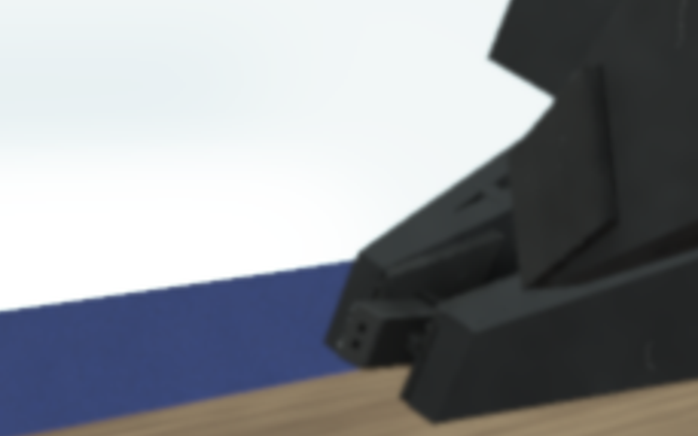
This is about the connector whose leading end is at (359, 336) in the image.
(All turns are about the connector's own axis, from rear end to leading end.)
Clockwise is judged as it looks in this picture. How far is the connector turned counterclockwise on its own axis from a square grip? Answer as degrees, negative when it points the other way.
7.2
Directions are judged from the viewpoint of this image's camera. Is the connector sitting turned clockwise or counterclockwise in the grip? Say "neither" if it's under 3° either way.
counterclockwise
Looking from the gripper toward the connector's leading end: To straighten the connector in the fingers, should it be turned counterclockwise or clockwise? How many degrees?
counterclockwise, 7.2°
